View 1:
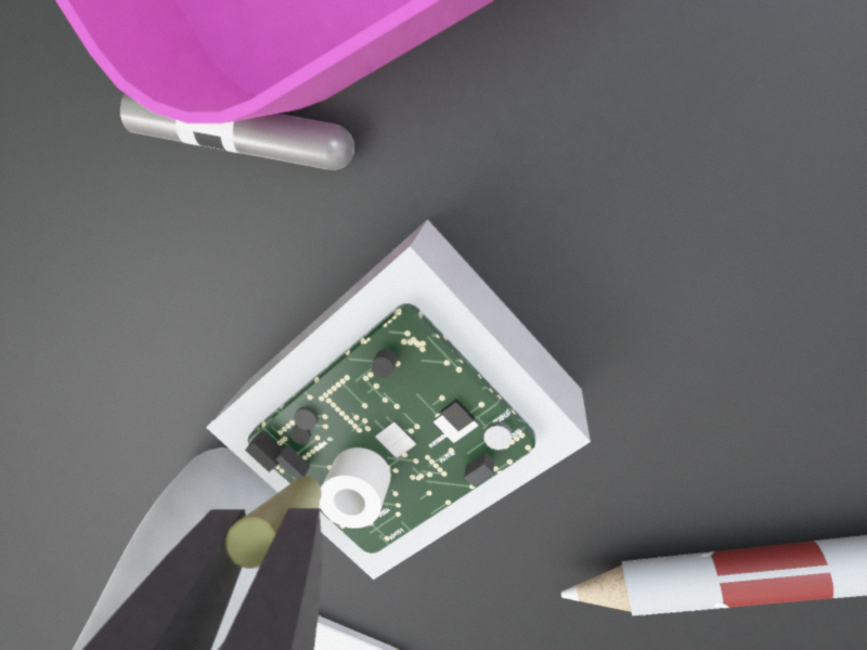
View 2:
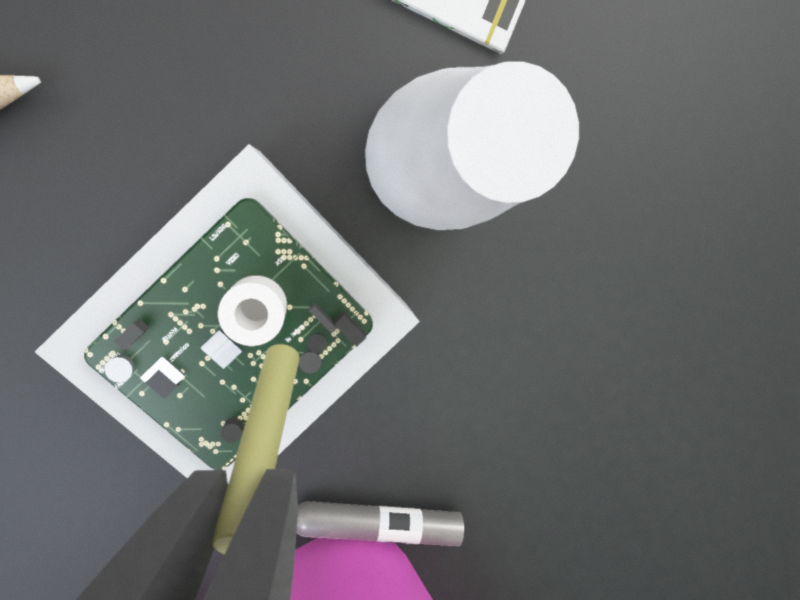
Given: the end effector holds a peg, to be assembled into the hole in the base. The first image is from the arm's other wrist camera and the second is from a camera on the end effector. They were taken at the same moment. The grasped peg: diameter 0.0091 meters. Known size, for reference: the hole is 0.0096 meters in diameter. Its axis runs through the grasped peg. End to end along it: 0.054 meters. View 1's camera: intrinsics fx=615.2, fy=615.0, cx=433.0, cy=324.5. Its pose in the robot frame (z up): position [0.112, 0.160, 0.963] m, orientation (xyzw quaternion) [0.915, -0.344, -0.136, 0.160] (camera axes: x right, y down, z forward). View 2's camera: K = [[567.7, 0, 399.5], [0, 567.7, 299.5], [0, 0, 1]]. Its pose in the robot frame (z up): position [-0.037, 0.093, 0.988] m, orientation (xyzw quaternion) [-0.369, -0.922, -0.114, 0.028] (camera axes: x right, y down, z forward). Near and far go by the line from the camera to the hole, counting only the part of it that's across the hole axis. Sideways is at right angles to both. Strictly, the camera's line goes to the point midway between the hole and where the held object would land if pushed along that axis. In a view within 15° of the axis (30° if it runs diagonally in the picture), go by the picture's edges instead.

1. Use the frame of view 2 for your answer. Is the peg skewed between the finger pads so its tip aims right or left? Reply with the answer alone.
Right
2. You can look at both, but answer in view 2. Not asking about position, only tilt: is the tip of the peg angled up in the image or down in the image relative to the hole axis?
Up
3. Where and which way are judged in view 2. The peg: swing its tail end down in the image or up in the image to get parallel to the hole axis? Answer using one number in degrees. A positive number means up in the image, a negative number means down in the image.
29
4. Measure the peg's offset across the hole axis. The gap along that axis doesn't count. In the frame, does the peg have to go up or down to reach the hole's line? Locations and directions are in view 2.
It has to go up in the frame.
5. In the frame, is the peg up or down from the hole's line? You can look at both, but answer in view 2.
It's down from the line in the frame.
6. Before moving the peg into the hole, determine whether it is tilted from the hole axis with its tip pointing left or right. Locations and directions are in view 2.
Right
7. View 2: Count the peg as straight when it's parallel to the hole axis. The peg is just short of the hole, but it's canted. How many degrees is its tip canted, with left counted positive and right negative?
-8°
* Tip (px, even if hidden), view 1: (305, 493)
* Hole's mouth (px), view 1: (349, 502)
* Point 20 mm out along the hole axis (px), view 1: (328, 553)
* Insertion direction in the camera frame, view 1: [0.14, -0.39, 0.91]
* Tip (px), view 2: (282, 355)
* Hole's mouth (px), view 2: (251, 314)
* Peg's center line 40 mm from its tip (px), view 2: (249, 486)
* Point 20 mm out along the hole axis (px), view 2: (242, 331)
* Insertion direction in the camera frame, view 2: [-0.14, -0.19, 0.97]
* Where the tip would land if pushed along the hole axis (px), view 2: (285, 345)
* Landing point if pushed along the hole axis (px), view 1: (316, 472)
